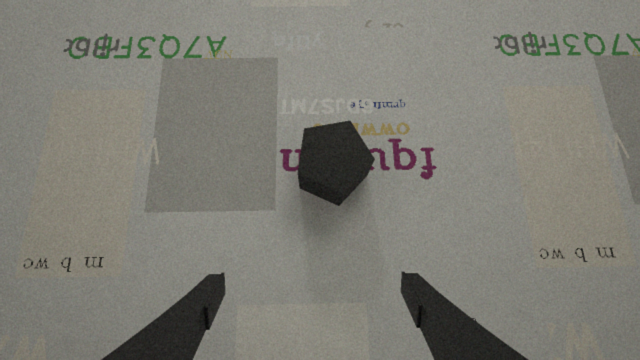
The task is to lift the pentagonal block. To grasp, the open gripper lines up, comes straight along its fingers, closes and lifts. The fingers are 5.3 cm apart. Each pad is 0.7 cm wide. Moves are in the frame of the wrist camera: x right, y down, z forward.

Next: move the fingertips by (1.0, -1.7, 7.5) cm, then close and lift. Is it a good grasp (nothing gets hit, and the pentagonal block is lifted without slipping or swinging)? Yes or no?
No

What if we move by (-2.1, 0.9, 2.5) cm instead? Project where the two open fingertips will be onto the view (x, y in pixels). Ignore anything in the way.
(185, 287) and (328, 286)

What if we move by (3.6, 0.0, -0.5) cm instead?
(344, 287) and (527, 286)

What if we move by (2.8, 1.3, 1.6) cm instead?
(317, 309) and (470, 307)

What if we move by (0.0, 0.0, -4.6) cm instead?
(158, 355) and (457, 352)

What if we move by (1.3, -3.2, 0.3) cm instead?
(271, 175) and (441, 175)

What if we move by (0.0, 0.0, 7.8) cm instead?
(264, 240) and (367, 239)

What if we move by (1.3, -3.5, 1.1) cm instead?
(272, 168) and (431, 168)
